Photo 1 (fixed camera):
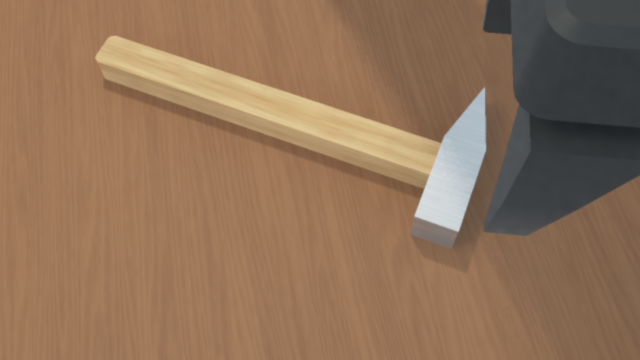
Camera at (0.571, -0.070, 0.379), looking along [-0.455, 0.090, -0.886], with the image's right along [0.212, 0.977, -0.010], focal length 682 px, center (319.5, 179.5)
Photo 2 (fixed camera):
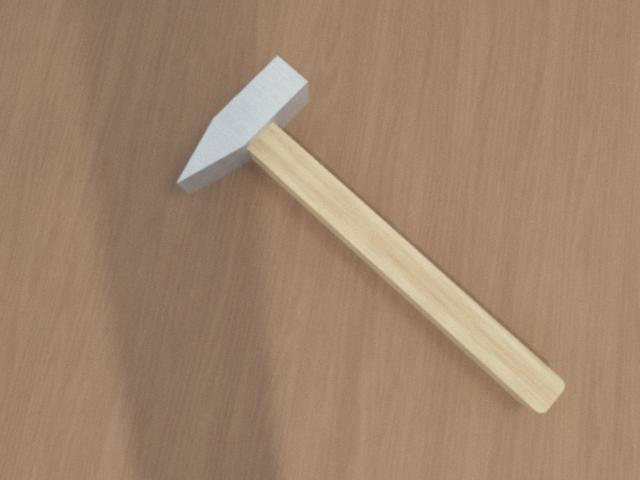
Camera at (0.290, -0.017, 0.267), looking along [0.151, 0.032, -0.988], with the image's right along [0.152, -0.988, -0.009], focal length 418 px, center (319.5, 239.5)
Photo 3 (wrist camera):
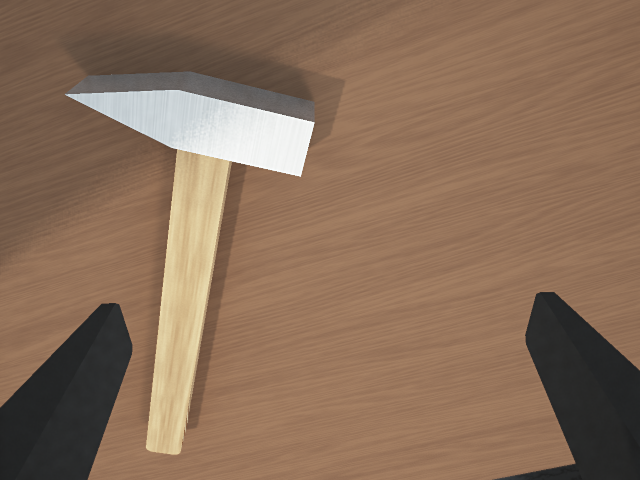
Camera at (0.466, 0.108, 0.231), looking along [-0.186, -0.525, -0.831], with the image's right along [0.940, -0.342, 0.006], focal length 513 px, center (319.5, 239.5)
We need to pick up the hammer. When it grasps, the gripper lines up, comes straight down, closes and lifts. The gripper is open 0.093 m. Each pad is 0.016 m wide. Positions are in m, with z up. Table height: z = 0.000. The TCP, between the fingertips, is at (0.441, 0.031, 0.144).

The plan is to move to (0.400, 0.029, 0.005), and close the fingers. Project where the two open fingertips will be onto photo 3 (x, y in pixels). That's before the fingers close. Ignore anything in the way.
(145, 146) and (341, 141)

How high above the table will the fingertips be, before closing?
0.005 m

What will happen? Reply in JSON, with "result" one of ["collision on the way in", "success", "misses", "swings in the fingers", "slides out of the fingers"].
{"result": "success"}
